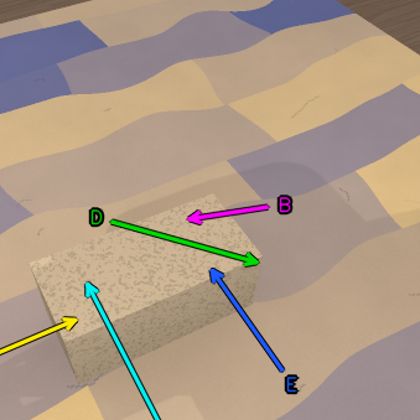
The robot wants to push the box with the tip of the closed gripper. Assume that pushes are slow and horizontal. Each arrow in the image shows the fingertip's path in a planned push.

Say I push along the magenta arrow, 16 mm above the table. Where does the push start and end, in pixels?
From [267, 207] to [189, 218]

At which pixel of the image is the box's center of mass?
[148, 285]

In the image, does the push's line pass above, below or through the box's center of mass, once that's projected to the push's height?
Above it

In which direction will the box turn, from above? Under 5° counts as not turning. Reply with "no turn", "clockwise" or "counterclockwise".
counterclockwise
